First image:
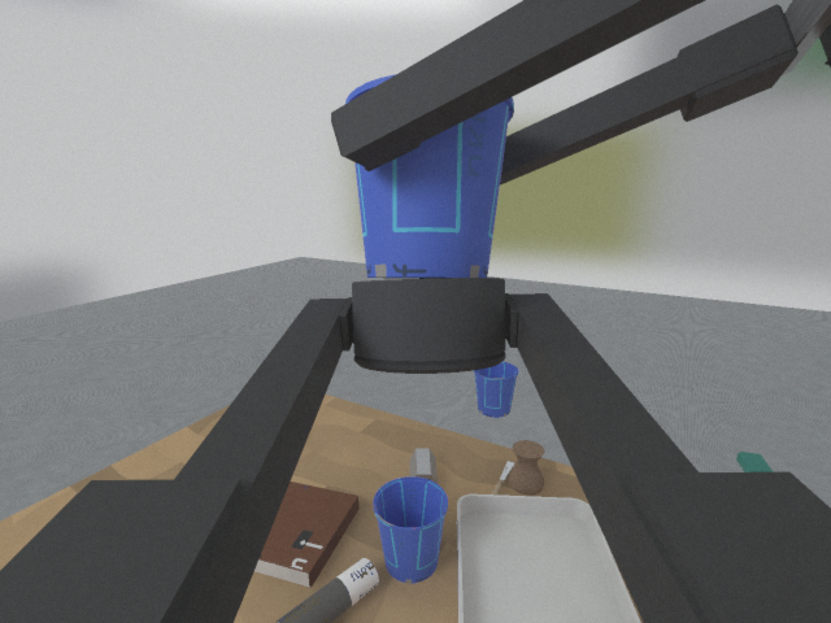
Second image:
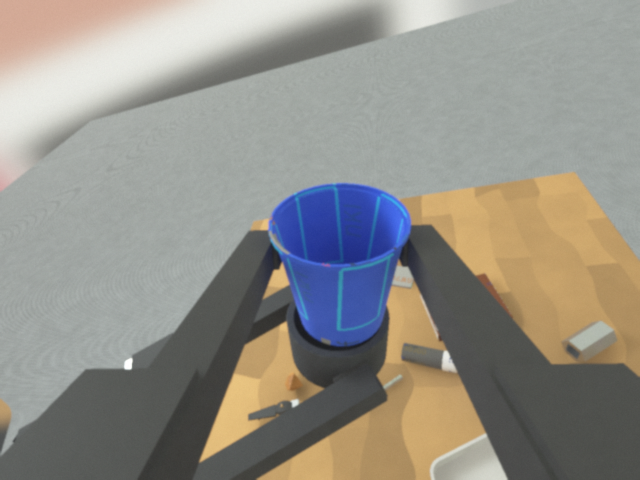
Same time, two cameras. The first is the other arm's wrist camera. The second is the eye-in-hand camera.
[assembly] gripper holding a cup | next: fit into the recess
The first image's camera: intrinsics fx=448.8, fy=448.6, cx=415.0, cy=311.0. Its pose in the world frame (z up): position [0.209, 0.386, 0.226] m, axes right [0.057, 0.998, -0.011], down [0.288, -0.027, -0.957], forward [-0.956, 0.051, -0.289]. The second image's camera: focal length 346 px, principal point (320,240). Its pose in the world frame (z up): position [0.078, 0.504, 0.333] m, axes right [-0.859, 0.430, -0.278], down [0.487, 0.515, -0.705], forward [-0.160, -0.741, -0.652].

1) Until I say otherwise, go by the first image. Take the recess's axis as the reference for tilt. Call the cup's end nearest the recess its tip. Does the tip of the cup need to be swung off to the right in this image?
Yes.
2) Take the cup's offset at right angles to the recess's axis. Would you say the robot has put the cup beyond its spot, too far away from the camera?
Yes
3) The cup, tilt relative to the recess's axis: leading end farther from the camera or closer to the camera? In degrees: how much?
1° farther
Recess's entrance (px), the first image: (427,280)
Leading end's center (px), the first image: (427,278)
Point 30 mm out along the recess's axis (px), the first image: (425,191)
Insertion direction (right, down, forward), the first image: [0.02, 1.00, 0.04]
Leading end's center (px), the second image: (341,310)
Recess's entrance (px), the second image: (337,313)
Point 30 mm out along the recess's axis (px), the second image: (335,268)
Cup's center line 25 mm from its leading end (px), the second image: (340,274)
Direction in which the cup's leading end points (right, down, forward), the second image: [0.06, 0.78, 0.62]
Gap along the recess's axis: 1 mm
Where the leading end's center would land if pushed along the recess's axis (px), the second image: (341,311)
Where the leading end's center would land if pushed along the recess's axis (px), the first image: (427,280)
